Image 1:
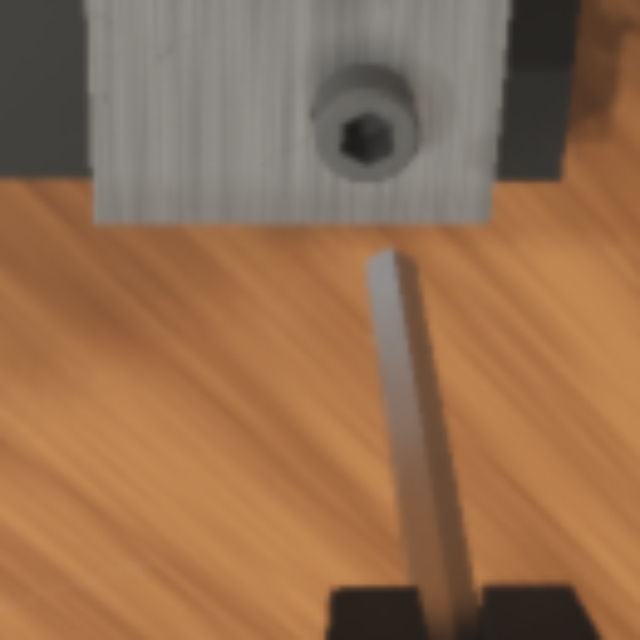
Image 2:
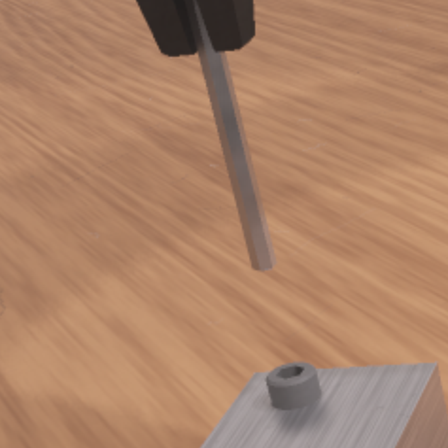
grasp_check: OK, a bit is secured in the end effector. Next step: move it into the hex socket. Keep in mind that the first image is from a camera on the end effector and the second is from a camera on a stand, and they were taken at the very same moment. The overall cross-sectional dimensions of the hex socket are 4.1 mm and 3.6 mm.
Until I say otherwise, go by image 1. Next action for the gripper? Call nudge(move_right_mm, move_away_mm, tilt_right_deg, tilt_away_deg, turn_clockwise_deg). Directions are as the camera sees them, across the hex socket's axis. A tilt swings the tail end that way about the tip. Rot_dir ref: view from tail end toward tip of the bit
nudge(0.0, -0.3, 0, 0, 0)
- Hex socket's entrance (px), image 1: (368, 139)
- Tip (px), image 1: (389, 269)
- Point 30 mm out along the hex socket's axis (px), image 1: (414, 418)
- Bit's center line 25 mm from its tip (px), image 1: (435, 558)
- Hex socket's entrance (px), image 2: (290, 372)
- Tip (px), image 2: (264, 267)
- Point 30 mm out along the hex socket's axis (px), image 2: (238, 162)
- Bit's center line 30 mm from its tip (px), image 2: (209, 42)
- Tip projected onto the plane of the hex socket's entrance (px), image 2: (290, 371)
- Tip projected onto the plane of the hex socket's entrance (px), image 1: (368, 142)
